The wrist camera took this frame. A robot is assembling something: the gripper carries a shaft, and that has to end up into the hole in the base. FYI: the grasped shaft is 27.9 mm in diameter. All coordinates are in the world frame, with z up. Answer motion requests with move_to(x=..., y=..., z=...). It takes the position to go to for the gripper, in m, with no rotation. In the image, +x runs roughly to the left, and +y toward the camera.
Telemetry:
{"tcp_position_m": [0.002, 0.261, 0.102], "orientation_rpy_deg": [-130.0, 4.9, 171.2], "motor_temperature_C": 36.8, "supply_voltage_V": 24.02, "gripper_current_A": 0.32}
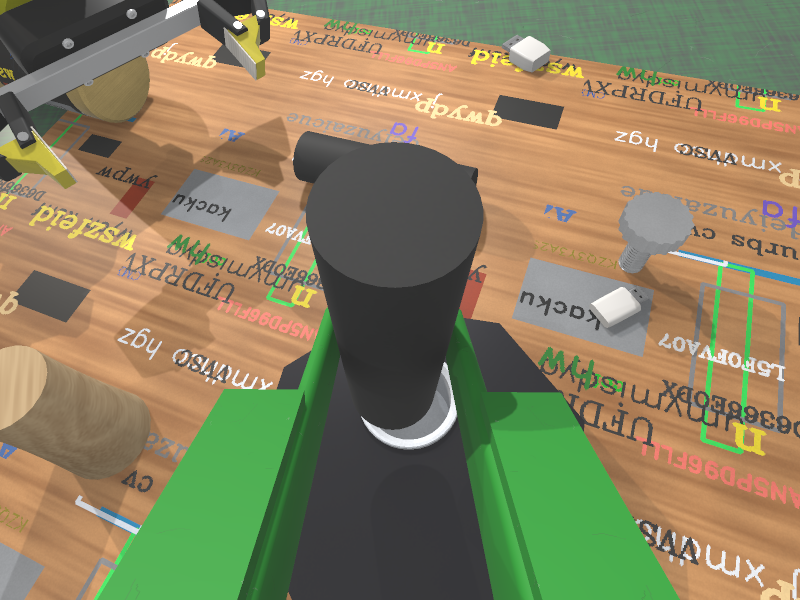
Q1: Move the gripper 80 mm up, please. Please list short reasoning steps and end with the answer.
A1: Now at [0.002, 0.261, 0.102]
Move by [0.000, 0.000, 0.080]
x: 0.002 + 0.000 = 0.002
y: 0.261 + 0.000 = 0.261
z: 0.102 + 0.080 = 0.182
Final answer: move_to(x=0.002, y=0.261, z=0.182)
